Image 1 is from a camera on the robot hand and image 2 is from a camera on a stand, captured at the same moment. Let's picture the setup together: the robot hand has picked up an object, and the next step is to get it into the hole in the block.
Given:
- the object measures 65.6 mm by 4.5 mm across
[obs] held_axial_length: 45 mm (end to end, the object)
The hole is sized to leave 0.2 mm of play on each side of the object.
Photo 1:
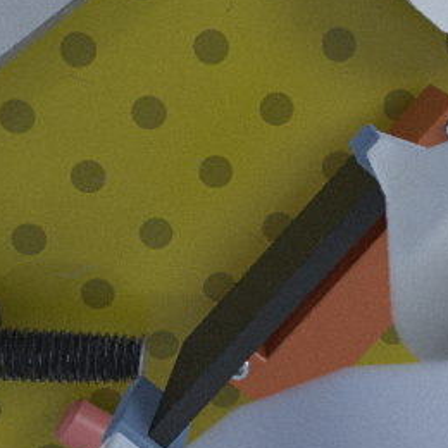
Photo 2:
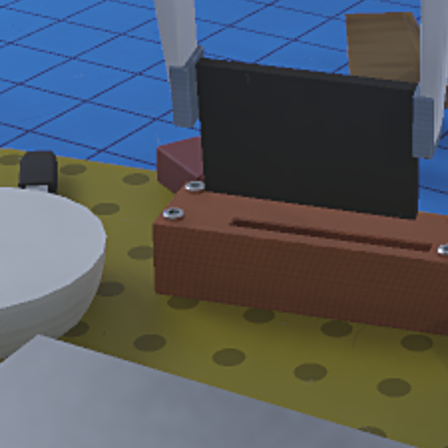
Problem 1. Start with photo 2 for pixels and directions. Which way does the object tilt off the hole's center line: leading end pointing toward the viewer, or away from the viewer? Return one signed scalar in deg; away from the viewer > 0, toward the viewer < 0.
8
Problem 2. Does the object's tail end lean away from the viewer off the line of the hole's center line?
no
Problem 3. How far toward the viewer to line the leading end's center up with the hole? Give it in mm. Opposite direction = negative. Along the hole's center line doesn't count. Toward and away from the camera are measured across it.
-24.0
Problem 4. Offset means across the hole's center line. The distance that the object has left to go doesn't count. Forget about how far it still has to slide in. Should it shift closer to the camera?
No
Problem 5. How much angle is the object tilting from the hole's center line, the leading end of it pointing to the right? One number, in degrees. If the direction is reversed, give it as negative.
2
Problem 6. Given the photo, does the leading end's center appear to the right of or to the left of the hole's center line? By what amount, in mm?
left, 6.2 mm
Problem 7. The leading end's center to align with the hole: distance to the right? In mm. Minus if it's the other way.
6.2
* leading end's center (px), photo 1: (277, 251)
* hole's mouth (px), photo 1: (336, 272)
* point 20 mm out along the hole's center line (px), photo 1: (349, 302)
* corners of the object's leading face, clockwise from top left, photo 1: (360, 145), (374, 157), (197, 353), (183, 341)
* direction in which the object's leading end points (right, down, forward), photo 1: [0.00, -0.15, 0.99]
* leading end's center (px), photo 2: (310, 202)
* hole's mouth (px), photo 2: (330, 234)
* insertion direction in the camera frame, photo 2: [-0.02, 0.91, 0.41]
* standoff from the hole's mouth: 23.7 mm
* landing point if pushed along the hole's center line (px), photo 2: (310, 270)
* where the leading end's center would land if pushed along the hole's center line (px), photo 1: (269, 219)
